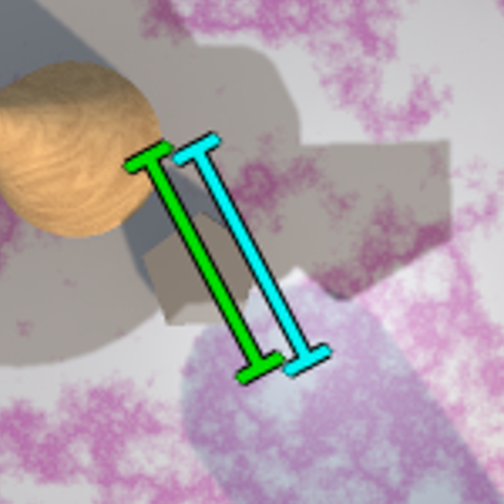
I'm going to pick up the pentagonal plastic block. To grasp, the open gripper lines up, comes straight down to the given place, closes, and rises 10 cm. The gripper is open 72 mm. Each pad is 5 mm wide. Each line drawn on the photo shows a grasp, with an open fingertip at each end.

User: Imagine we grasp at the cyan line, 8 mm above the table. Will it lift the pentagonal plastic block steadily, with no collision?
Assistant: No
